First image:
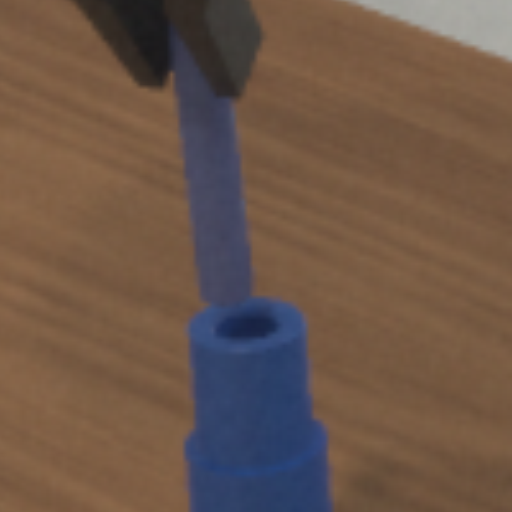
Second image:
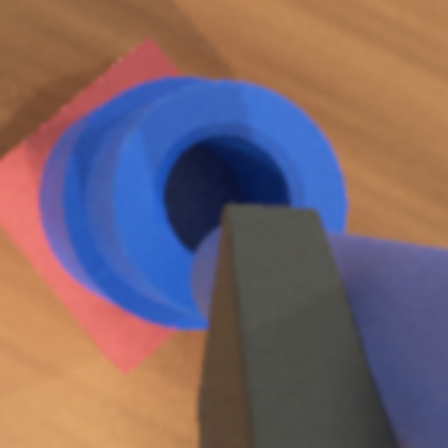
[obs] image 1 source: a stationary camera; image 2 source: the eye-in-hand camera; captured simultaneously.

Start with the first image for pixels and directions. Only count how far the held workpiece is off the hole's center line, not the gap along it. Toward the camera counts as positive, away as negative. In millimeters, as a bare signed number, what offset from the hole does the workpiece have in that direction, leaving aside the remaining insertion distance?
5
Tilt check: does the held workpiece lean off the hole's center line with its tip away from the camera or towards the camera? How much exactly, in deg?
0°
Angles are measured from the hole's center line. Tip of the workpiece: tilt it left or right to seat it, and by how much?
Left by 2°
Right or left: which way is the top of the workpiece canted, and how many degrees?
Left, 2 degrees
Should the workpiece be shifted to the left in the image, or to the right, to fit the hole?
It should be shifted to the right.
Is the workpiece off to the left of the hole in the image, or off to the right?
It's off to the left.
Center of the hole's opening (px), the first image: (246, 322)
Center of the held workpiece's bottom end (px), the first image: (227, 294)
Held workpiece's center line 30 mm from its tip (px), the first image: (206, 116)
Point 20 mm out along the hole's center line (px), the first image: (237, 205)
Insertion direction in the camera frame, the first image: [0.03, 0.92, 0.38]
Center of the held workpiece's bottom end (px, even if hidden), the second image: (249, 280)
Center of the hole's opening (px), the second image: (229, 199)
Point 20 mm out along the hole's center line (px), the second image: (288, 198)
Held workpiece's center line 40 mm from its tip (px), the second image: (405, 340)
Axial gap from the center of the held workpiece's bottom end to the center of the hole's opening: 8 mm
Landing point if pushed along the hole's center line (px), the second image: (229, 275)
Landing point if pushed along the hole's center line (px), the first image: (230, 338)
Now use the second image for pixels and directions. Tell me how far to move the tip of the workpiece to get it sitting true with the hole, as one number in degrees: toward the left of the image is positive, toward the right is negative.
2°
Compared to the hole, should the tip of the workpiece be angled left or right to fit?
Left.
